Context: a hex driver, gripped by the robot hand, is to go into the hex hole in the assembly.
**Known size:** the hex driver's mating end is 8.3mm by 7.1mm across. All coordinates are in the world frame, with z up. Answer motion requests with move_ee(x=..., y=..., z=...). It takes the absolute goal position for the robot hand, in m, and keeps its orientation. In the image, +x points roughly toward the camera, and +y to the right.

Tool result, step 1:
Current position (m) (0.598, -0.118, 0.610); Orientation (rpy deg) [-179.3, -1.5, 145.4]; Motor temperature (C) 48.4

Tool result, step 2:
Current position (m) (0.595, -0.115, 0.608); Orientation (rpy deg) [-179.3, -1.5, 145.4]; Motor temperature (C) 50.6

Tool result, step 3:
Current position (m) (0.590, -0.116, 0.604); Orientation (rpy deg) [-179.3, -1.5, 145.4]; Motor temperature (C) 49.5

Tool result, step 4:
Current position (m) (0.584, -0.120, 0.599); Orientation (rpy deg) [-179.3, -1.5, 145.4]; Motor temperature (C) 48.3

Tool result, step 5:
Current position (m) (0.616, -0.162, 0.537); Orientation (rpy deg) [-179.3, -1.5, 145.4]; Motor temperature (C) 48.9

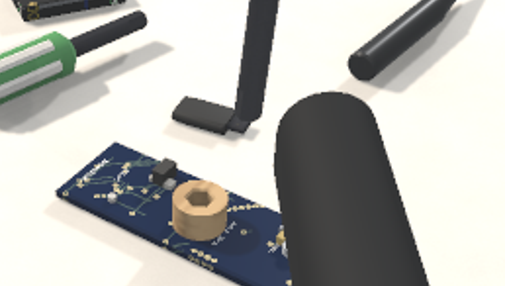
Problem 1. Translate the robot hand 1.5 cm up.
move_ee(x=0.616, y=-0.162, z=0.552)
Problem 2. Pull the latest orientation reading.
[-179.3, -1.5, 145.4]
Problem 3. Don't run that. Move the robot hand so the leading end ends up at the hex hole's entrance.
move_ee(x=0.609, y=-0.175, z=0.498)
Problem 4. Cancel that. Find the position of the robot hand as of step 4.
(0.584, -0.120, 0.599)
